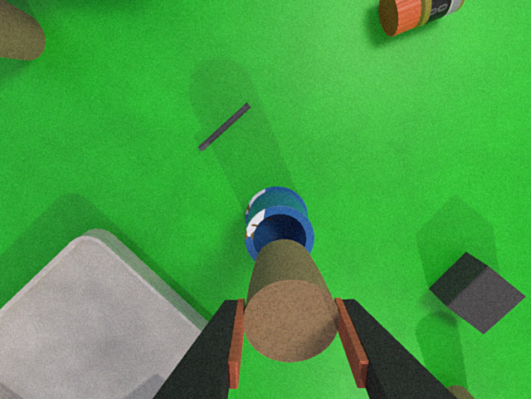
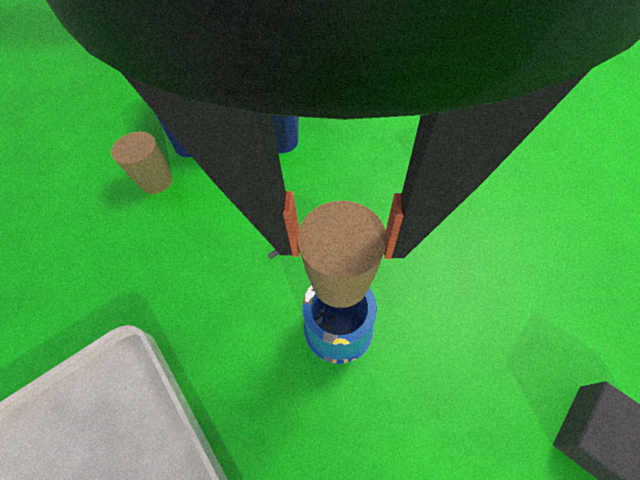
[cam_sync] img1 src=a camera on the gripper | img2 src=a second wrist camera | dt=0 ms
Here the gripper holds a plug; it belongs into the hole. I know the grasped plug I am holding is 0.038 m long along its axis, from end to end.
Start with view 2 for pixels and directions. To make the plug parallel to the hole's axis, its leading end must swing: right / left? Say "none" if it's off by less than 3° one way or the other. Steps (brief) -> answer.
Leading end at (340, 279)
30 mm back along its center line: (341, 247)
If it were straight, that would be at (341, 247)
The difference has a component of 0.0 px right
At about 2.71 px/mm, that's 0.0 / 2.71 = 0.0 mm
Its back end leans asin(0.0 / 30) = 0° that way
=> none
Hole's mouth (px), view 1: (279, 239)
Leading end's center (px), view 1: (283, 265)
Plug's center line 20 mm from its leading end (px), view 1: (286, 291)
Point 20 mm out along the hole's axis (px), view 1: (281, 255)
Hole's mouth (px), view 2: (339, 306)
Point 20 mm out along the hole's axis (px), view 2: (340, 292)
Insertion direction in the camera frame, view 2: [0.04, 0.49, 0.87]
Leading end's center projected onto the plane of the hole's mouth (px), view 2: (339, 304)
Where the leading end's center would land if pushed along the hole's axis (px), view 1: (279, 237)
